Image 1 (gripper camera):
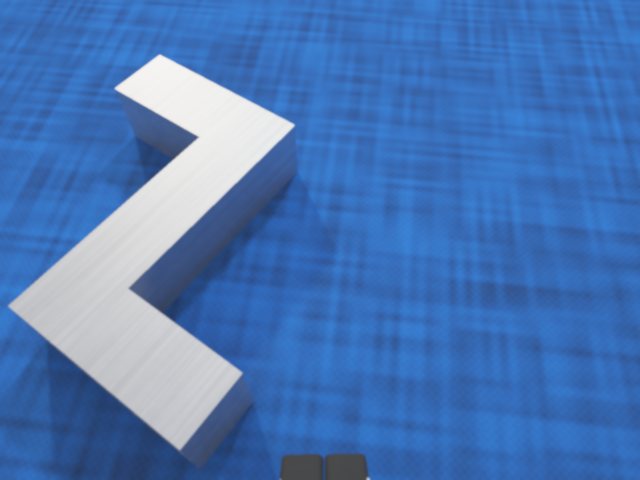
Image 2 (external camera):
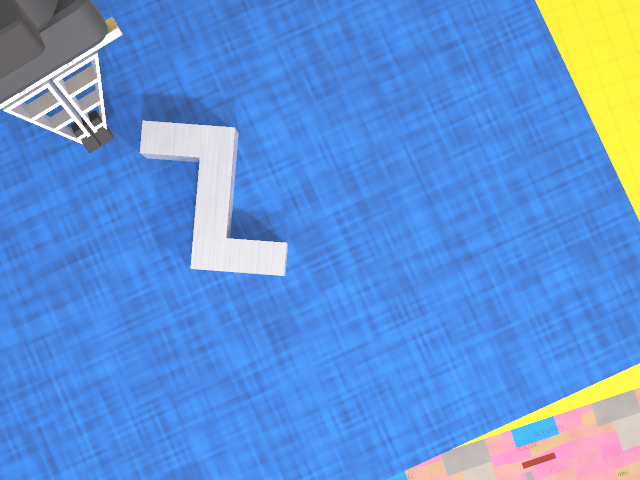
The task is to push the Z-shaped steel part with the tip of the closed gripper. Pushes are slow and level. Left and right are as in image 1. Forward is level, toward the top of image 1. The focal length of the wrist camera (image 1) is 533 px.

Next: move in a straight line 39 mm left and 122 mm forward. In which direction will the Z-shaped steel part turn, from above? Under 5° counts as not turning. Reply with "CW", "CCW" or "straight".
CCW
